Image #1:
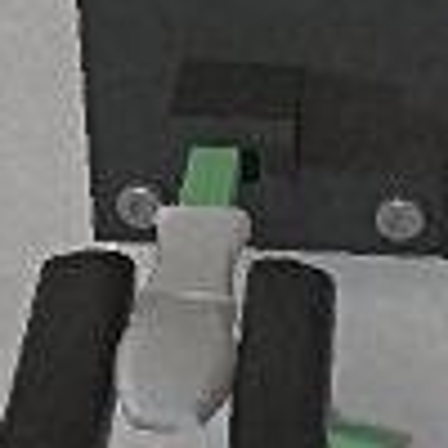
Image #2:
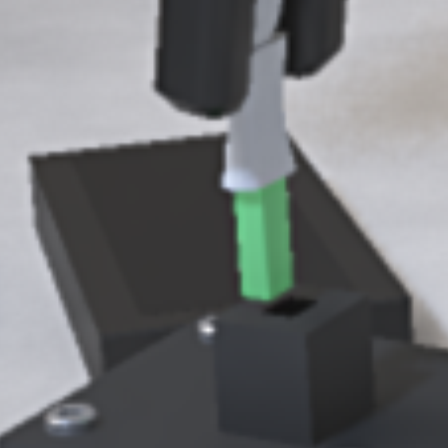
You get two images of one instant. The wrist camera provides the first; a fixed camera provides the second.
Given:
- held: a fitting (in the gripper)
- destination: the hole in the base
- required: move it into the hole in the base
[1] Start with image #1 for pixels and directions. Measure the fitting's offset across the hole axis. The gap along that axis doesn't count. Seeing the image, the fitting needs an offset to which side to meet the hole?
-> The right
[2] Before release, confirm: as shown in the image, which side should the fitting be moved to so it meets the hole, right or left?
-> Right
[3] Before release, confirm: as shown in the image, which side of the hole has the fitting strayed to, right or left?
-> Left
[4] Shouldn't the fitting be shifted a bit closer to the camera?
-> No
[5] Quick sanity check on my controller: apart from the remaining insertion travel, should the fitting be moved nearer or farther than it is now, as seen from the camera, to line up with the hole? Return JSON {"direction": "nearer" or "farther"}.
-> {"direction": "farther"}
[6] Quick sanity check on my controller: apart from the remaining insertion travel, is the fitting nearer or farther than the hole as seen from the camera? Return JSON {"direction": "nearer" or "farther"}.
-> {"direction": "nearer"}
